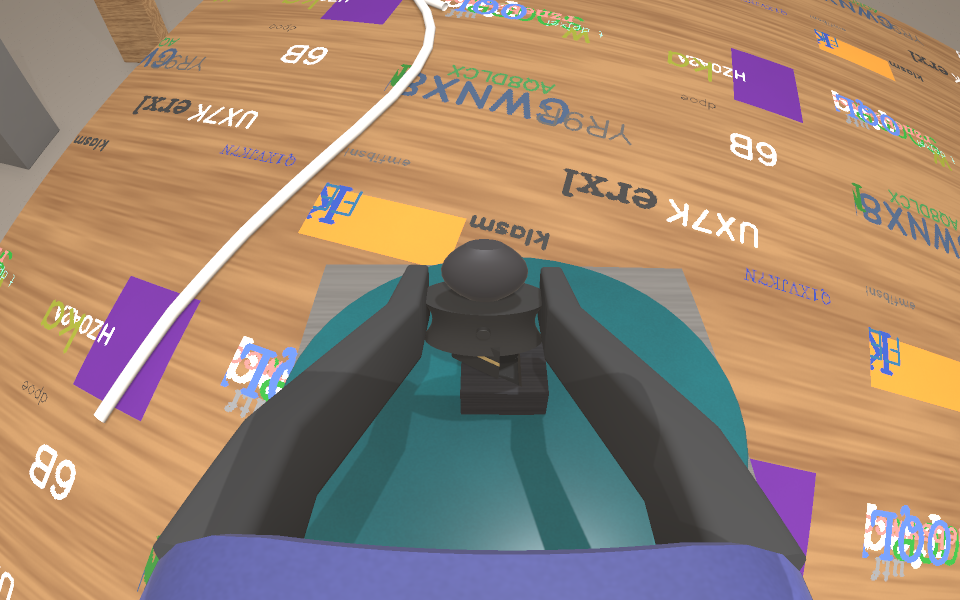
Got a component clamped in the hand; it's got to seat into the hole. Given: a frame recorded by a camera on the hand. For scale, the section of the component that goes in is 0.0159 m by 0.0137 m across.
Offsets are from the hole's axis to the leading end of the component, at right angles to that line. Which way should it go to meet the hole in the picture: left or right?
Right

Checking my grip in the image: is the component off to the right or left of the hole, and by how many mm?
Left, 6.3 mm
